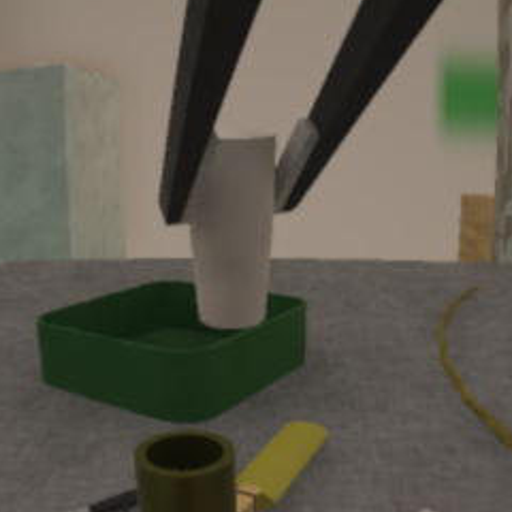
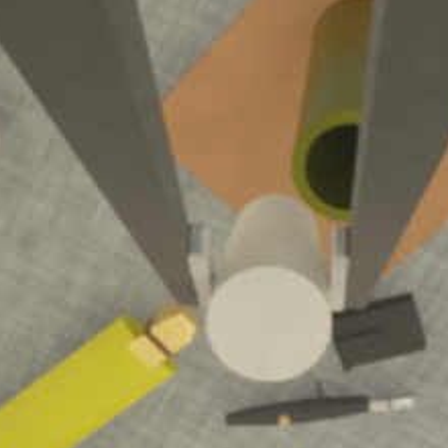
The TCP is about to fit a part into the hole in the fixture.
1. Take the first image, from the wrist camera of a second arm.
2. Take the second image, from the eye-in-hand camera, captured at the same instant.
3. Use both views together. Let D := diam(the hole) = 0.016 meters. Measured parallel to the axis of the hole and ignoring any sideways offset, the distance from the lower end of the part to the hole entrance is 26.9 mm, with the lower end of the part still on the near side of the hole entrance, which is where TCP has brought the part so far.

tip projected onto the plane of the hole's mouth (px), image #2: (288, 165)
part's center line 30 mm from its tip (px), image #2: (270, 310)
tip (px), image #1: (232, 316)
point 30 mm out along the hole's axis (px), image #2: (345, 245)
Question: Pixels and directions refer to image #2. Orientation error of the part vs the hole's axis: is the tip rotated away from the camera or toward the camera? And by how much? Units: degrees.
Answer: away, 6°
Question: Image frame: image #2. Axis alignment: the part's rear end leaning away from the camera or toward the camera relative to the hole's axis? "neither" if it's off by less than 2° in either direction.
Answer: toward
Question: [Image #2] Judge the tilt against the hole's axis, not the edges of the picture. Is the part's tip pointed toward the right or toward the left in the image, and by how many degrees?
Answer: Toward the left, 2°
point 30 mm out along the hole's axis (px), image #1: (178, 306)
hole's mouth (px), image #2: (350, 168)
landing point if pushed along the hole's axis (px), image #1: (233, 442)
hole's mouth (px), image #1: (184, 451)
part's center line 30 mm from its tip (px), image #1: (230, 160)
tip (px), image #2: (276, 233)
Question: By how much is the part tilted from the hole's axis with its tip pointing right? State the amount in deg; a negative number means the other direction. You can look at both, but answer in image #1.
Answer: 0
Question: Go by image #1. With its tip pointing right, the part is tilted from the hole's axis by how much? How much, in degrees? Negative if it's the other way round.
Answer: 0
